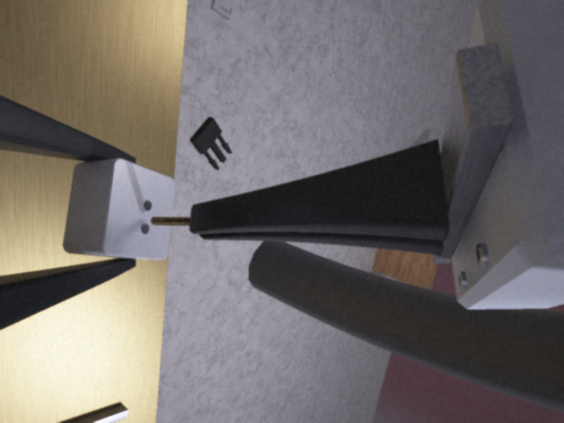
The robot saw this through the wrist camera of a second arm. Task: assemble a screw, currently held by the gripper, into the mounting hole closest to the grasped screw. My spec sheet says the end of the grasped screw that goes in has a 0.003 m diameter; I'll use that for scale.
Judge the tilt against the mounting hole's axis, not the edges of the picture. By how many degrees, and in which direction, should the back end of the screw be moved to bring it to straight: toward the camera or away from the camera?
6°, toward the camera
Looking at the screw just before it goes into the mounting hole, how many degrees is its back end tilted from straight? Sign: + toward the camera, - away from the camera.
-6°
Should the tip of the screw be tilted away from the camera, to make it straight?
Yes
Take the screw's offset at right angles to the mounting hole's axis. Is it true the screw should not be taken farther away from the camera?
Yes
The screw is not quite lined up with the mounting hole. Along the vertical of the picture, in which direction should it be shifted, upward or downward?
Downward
